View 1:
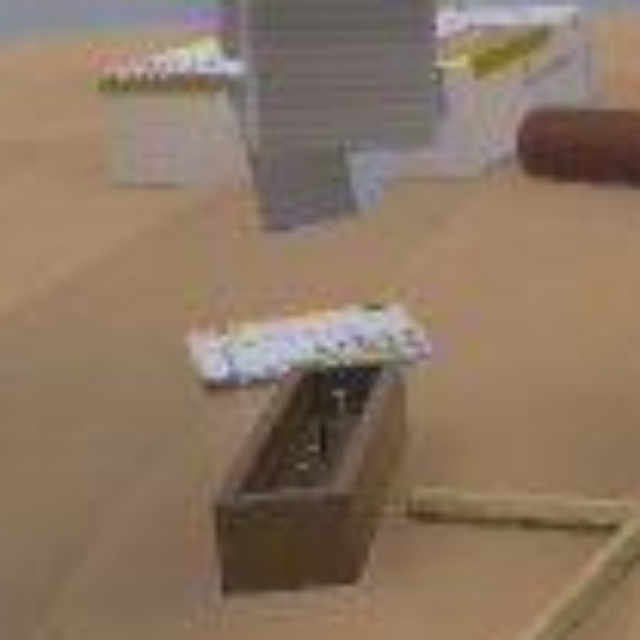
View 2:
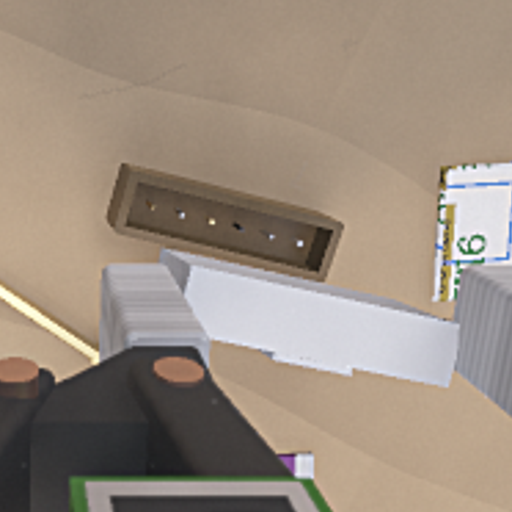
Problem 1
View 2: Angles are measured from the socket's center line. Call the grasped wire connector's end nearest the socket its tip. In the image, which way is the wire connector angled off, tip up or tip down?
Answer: Tip down
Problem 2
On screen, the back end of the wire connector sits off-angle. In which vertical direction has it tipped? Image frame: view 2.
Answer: Up
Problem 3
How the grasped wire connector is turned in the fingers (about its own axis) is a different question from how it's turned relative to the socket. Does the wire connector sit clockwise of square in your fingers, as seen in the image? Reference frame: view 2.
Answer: Yes
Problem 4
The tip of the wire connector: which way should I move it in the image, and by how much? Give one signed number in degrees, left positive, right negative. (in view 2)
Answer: -4°
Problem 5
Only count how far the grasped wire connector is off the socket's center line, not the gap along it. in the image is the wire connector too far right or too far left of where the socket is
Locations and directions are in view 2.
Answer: too far left
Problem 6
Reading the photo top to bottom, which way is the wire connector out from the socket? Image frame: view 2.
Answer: Toward the bottom
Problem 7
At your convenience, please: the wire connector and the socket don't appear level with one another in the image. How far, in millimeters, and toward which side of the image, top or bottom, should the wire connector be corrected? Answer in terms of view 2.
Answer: Toward the top, 5 mm
